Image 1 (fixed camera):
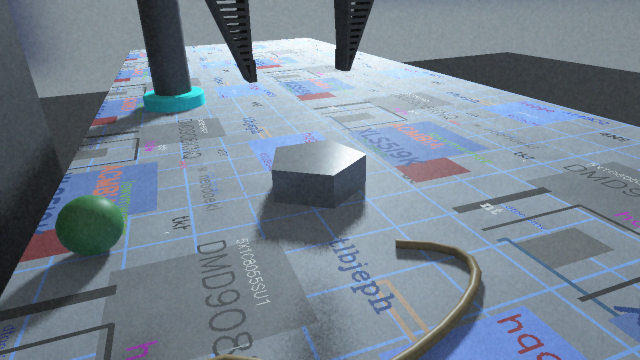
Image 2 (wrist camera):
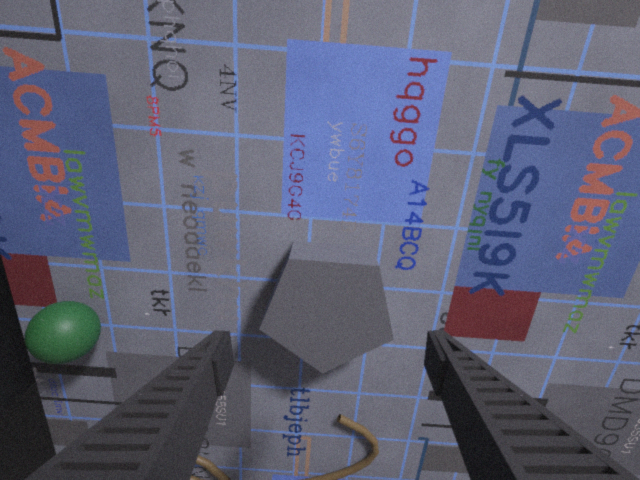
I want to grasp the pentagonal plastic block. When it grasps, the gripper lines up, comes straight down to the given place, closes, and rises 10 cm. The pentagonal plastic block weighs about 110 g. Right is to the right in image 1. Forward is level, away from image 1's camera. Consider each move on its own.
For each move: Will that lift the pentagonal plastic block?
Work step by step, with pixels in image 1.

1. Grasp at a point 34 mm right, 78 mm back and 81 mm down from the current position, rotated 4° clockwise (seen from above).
Open fingertips: (297, 218) and (390, 197)
Their height above the table: 9 mm
Way in: clear.
Between the pads: nothing. They close 9 mm to the side of it.
Answer: No

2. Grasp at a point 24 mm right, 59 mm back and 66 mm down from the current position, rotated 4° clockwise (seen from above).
Open fingertips: (284, 186) and (375, 168)
Their height above the table: 25 mm
Way in: clear.
The fingers overlap it by 4 mm from their tips.
They meet a corner or a slope.
That's too steep for friction to hold.
Answer: No

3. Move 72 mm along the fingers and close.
Open fingertips: (263, 164) and (340, 149)
Their height above the table: 19 mm
Way in: clear.
The fingers overlap it by 10 mm from their tips.
Width at the pads: 60 mm
Once gripped, the pads press on it about 20° from head-on.
Weight: about 110 g
Center of mass: (315, 171), 27 mm horizontally from the middle of where it's gripped
The pads can hold that.
Answer: Yes

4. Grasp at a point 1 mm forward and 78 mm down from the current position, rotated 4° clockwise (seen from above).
Open fingertips: (263, 170) and (341, 156)
Their height above the table: 13 mm
Way in: clear.
The fingers overlap it by 16 mm from their tips.
Width at the pads: 59 mm
Once gripped, the pads press on it about 20° from head-on.
Weight: about 110 g
Center of mass: (315, 171), 28 mm horizontally from the middle of where it's gripped
The pads can hold that.
Answer: Yes

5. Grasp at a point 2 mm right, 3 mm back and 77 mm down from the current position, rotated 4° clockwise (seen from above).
Open fingertips: (264, 170) and (343, 156)
Their height above the table: 14 mm
Way in: clear.
The fingers overlap it by 14 mm from their tips.
Width at the pads: 62 mm
Once gripped, the pads press on it about 20° from head-on.
Weight: about 110 g
Center of mass: (315, 171), 22 mm horizontally from the middle of where it's gripped
The pads can hold that.
Answer: Yes
